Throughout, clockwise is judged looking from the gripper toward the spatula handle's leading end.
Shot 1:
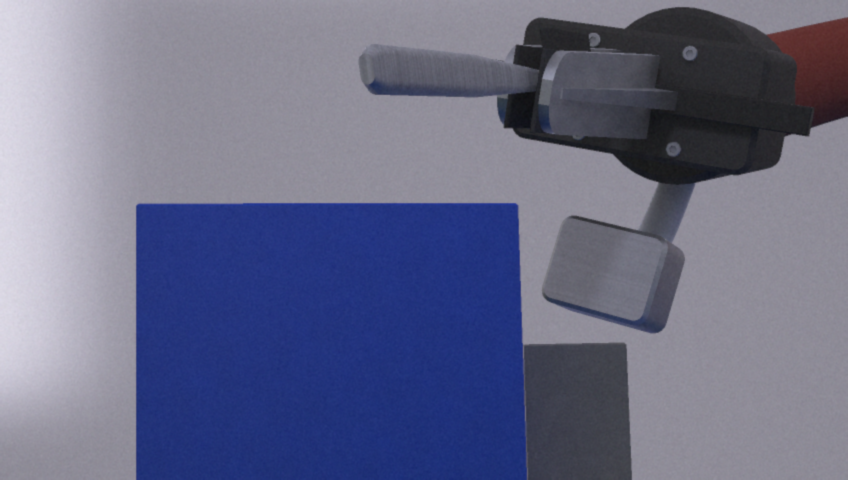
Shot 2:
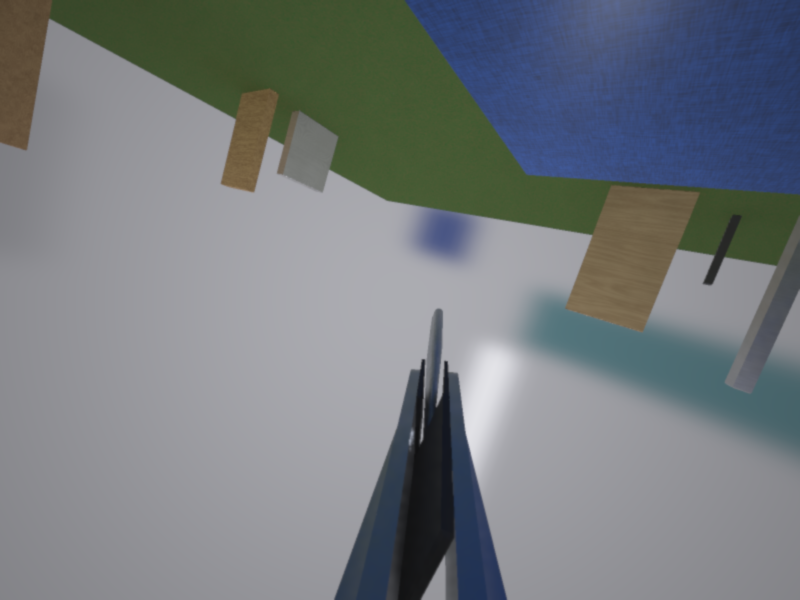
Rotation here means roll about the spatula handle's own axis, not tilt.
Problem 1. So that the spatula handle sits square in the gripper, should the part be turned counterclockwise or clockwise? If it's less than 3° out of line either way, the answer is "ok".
counterclockwise

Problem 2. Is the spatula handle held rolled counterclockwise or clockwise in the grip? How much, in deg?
clockwise, 18°
